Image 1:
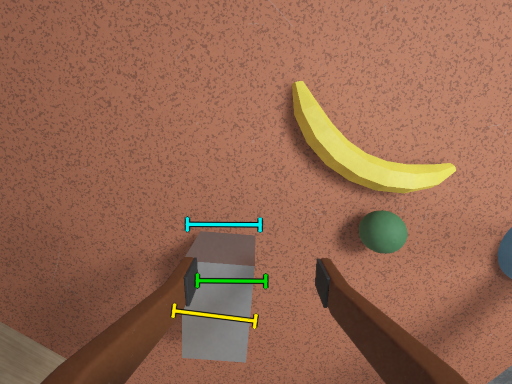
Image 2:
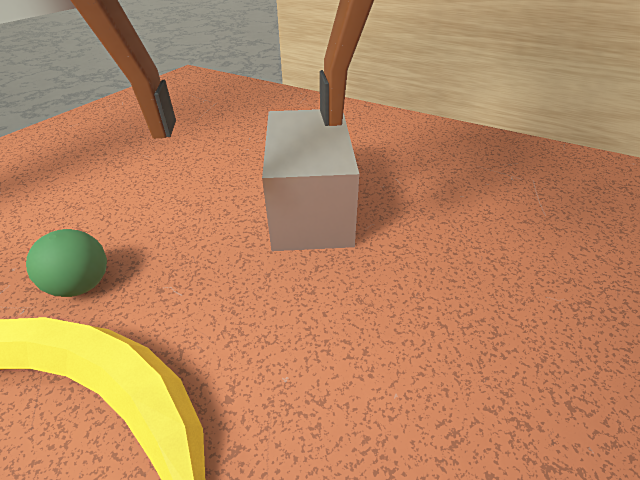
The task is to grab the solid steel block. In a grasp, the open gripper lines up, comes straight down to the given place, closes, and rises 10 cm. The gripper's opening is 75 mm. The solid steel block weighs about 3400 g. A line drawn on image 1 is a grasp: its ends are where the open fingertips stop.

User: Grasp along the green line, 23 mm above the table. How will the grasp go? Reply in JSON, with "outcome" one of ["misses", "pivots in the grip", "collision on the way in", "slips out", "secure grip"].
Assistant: {"outcome": "collision on the way in"}
